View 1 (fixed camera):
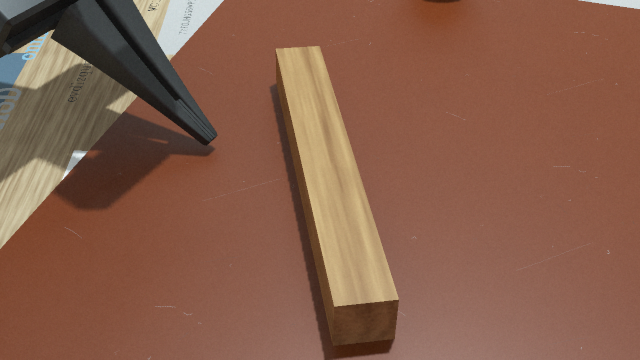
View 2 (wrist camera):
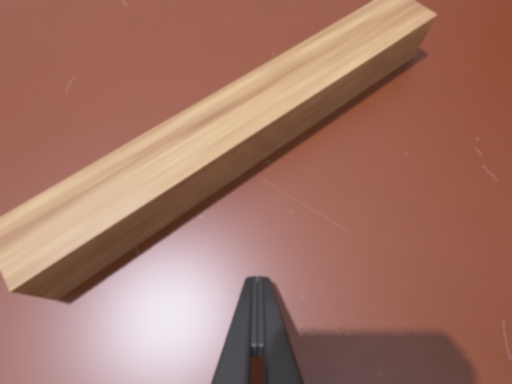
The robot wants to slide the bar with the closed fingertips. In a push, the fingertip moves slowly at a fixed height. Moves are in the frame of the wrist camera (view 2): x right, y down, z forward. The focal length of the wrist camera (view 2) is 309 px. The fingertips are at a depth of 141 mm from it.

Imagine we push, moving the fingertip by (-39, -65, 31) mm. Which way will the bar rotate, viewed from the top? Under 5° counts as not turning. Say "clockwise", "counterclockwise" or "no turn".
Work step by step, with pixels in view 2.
The push goes from (257, 281) to (186, 148).
In view 2, it goes mostly up.
The center of mass is at (251, 120). Projected to the push's height, it's at (251, 128).
The push's line passes left of the center of mass.
Pushing up, left of the center of mass, turns it clockwise.
Answer: clockwise

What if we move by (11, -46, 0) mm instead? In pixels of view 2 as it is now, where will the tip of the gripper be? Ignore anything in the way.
(281, 179)
